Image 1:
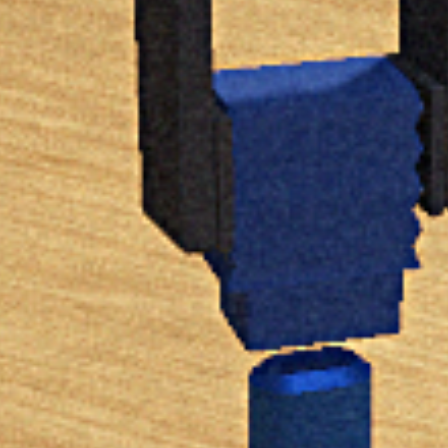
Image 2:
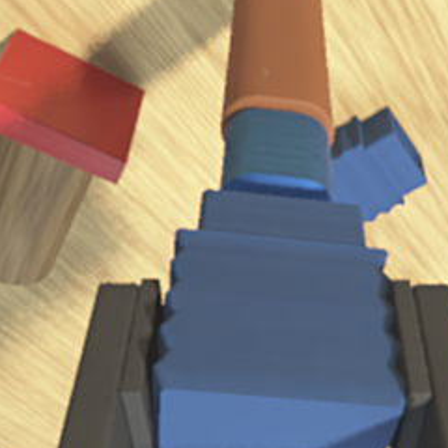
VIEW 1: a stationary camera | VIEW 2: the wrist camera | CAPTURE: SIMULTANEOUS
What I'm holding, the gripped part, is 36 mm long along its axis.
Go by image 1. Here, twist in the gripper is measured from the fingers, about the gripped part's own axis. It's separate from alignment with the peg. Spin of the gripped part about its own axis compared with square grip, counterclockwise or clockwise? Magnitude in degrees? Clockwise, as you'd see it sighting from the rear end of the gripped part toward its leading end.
Clockwise, 7°

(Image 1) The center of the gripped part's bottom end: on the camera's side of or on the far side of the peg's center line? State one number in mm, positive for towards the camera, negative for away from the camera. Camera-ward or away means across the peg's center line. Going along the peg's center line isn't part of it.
0

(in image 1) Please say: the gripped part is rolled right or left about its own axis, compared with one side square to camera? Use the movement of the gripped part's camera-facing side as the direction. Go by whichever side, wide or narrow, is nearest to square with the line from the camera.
Right

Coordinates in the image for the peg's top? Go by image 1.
x=310, y=360

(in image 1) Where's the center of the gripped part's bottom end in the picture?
x=310, y=321

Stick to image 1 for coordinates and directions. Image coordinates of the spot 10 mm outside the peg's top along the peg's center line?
x=309, y=296

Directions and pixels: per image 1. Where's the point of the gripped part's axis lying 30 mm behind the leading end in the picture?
x=308, y=122

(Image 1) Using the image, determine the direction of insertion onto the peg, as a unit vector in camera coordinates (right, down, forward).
[-0.01, 0.89, 0.45]

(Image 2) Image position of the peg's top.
x=276, y=215

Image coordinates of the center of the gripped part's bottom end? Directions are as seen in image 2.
x=276, y=240

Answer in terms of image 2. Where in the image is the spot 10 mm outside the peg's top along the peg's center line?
x=276, y=257

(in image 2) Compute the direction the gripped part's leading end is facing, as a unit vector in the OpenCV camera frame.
[0.00, -0.72, 0.69]

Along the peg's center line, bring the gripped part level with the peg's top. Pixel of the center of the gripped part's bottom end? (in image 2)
x=276, y=215

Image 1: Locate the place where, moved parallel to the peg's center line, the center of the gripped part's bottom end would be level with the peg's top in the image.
x=310, y=360
